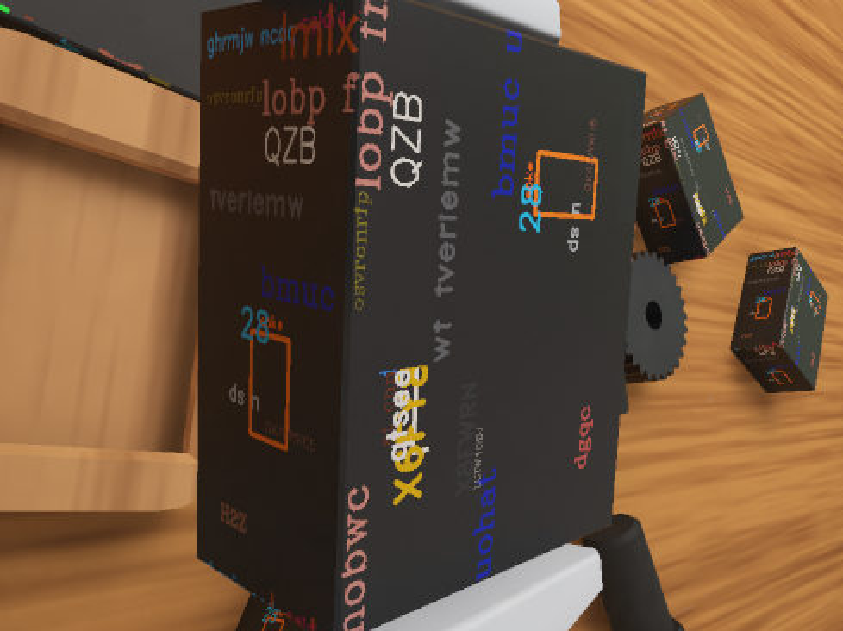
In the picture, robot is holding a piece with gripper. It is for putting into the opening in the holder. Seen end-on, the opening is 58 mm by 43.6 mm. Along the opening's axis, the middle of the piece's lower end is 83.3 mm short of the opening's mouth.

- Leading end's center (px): (362, 289)
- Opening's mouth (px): (102, 294)
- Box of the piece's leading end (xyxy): [194, 13, 494, 556]
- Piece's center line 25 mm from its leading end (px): (511, 316)
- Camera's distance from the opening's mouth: 17.9 cm
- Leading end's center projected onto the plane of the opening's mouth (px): (85, 347)
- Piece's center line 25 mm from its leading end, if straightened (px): (512, 258)
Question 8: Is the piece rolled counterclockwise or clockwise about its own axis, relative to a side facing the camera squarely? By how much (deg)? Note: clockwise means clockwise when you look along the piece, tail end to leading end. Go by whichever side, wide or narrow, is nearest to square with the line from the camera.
Counterclockwise, 10°
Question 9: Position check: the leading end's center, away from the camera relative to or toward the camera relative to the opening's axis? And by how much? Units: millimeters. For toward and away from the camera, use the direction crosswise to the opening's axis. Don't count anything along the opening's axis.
Toward, 5.9 mm
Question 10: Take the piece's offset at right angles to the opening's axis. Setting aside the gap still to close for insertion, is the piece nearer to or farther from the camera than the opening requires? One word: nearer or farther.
nearer
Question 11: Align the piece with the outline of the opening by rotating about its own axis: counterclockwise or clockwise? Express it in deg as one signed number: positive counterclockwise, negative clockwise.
-14
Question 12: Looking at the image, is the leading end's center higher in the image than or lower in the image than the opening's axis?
Lower
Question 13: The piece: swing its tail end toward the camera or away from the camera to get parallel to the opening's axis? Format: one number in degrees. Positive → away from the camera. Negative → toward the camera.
4
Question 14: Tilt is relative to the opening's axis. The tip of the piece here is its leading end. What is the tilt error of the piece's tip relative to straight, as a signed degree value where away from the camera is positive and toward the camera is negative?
+4°
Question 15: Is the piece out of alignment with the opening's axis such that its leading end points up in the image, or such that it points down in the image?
Up
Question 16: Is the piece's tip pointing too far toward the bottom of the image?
No
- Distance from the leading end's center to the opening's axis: 10.6 mm
